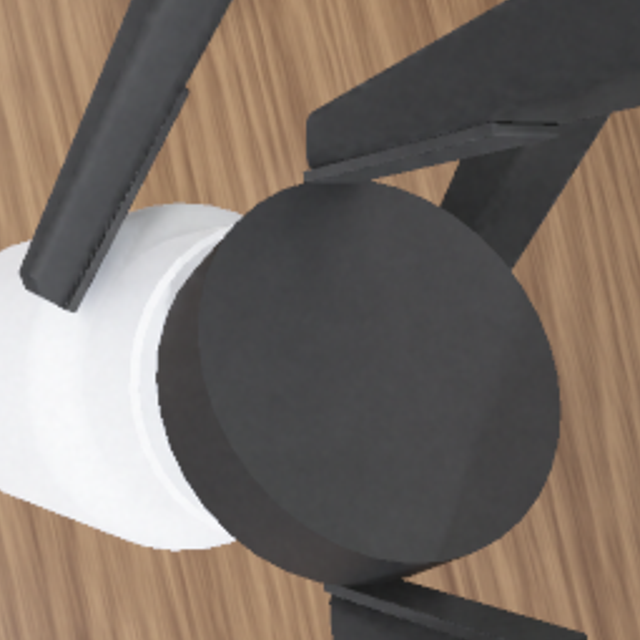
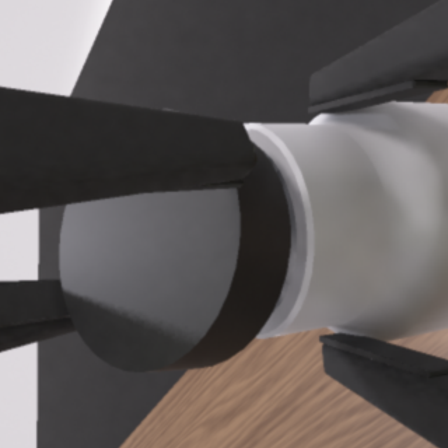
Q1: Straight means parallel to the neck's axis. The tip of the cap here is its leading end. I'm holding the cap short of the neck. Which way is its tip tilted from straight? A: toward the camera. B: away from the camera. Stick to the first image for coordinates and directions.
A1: B
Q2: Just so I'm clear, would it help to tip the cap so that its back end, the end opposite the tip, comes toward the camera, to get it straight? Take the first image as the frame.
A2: No
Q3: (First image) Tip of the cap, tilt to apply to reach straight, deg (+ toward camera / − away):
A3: 3°
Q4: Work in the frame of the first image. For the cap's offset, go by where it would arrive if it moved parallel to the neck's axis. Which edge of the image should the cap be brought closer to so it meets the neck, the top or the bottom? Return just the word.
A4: top
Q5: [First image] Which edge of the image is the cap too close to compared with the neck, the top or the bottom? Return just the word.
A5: bottom
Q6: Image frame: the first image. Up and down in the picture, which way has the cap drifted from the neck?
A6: Down
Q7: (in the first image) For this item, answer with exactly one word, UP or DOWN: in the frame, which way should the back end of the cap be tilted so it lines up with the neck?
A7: DOWN
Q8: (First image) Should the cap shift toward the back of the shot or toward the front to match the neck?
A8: Toward the front
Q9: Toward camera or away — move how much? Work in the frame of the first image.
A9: 1 mm toward the camera.
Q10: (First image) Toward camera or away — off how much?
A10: 1 mm away from the camera.
